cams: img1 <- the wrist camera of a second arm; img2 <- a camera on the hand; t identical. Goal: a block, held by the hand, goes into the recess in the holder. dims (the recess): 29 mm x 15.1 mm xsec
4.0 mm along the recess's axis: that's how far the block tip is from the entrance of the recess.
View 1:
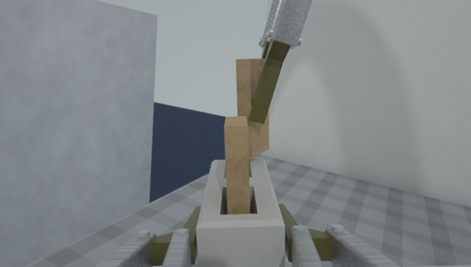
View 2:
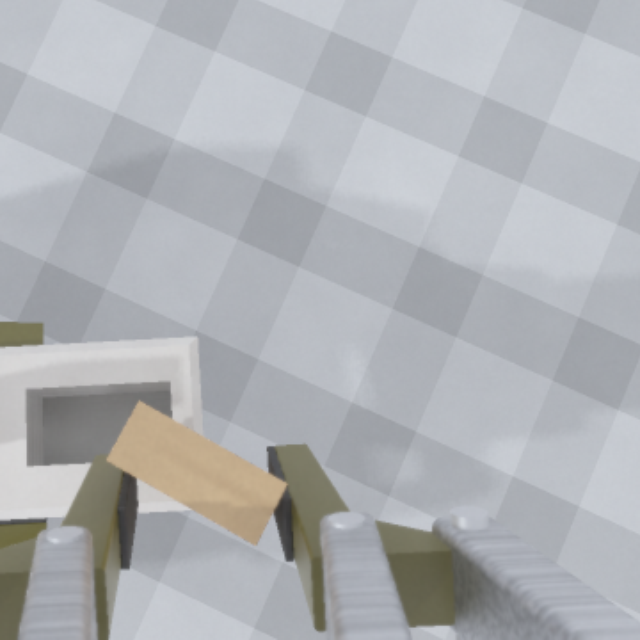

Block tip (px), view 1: (254, 152)
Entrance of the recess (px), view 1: (237, 168)
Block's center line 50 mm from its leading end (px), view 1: (253, 71)
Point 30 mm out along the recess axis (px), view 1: (236, 117)
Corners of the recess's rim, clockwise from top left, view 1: (225, 161), (249, 160), (252, 177), (223, 178)
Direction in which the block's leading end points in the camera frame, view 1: [0.03, 0.98, 0.21]
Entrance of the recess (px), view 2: (99, 423)
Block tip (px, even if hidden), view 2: (198, 474)
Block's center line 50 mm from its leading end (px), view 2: (196, 472)
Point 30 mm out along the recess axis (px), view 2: (81, 413)
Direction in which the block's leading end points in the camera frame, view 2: [0.03, 0.26, 0.97]
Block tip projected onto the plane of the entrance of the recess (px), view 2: (198, 474)
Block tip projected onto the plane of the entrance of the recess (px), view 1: (254, 158)
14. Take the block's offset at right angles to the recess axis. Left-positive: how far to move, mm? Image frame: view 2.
20 mm
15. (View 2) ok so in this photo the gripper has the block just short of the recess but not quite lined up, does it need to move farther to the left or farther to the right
farther to the left
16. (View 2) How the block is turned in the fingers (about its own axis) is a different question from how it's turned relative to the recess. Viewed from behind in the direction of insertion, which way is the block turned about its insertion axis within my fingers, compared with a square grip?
Clockwise
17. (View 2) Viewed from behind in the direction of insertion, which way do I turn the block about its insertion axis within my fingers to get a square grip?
Anticlockwise
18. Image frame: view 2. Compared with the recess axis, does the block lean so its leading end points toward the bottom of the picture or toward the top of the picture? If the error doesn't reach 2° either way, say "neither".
neither
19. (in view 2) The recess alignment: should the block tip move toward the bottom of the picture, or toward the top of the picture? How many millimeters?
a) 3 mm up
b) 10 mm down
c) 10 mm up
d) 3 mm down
c
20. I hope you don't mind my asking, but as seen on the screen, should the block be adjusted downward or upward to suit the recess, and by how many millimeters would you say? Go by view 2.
Upward, 10 mm
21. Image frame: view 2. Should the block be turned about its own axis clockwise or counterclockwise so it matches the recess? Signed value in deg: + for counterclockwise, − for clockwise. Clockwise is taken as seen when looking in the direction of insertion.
32
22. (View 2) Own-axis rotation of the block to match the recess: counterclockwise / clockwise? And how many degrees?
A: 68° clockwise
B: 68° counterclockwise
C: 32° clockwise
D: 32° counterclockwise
D
